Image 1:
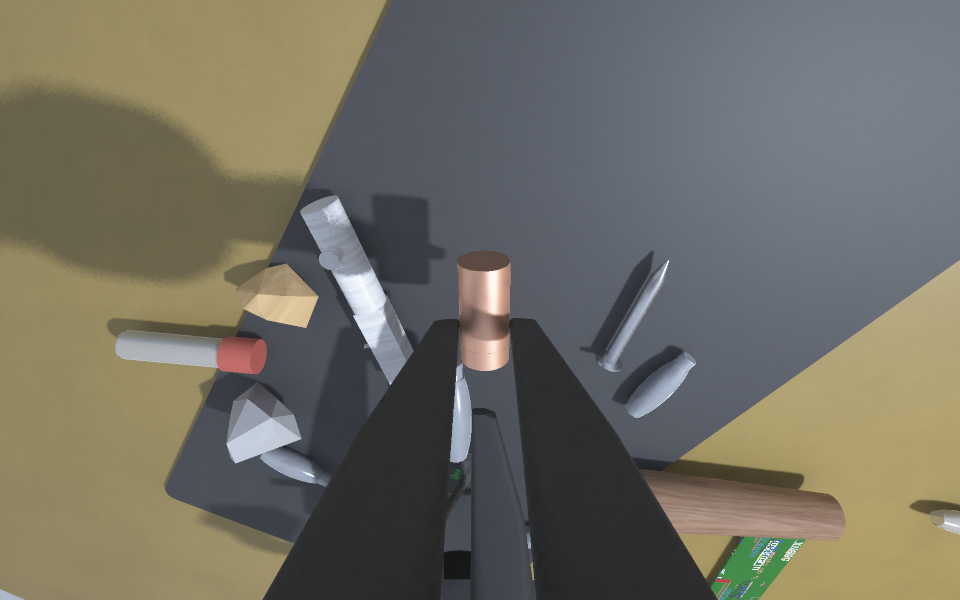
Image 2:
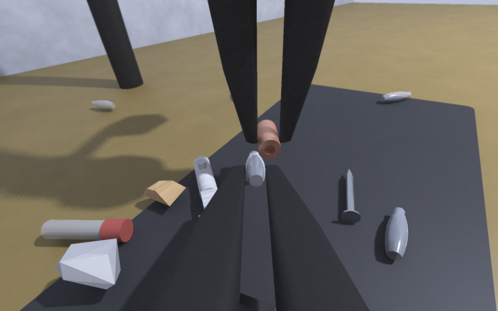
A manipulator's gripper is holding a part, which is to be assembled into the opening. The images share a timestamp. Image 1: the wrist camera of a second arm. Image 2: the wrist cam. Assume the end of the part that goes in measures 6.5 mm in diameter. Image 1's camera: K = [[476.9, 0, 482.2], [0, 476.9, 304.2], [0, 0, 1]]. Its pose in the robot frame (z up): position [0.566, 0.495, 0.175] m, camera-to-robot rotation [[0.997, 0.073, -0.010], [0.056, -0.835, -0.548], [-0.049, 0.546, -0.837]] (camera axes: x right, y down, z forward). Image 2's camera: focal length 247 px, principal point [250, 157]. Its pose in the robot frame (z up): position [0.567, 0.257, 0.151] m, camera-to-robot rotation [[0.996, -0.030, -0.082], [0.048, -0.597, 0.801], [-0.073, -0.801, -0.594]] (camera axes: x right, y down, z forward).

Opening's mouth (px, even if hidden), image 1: [485, 356]
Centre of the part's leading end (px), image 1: [452, 363]
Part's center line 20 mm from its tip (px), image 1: [454, 415]
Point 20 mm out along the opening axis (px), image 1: [485, 404]
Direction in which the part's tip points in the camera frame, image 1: [-0.02, -0.94, -0.33]
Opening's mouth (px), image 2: [269, 149]
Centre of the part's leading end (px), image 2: [254, 155]
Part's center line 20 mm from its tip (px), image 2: [255, 167]
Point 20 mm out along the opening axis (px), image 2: [272, 166]
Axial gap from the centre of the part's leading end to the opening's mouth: 3.6 mm
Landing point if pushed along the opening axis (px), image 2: [253, 152]
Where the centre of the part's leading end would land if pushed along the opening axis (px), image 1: [452, 354]
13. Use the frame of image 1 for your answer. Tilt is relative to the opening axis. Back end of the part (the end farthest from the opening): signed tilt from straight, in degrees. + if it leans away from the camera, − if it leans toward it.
-9°
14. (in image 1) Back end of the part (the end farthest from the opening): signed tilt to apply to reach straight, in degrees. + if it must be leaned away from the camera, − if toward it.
9°
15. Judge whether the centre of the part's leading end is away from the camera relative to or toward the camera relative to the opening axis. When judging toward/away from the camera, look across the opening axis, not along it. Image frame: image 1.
Away
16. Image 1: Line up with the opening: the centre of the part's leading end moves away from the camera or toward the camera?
Toward
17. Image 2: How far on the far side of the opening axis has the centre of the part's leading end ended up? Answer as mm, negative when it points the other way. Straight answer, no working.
0.6
